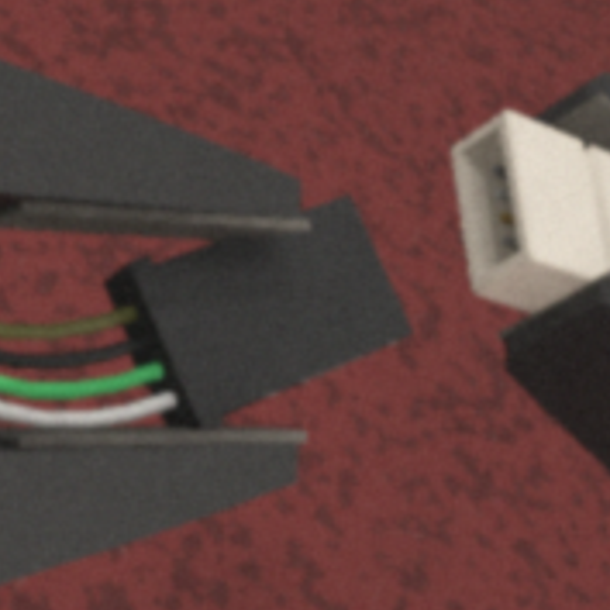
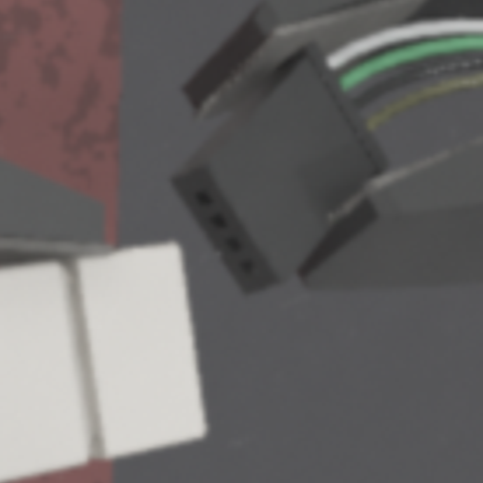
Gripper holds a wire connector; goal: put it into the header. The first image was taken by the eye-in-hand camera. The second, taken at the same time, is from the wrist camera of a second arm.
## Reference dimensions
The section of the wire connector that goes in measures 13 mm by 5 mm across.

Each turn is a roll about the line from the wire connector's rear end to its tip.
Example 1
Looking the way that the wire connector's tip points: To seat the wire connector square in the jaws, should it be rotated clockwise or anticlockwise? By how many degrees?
clockwise, 16 degrees

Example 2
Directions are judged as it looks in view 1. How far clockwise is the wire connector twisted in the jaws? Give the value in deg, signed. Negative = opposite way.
-16

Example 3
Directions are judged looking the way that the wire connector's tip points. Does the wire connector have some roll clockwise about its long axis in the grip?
no

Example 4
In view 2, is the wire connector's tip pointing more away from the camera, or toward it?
toward

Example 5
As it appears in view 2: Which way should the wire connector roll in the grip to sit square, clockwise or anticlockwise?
anticlockwise
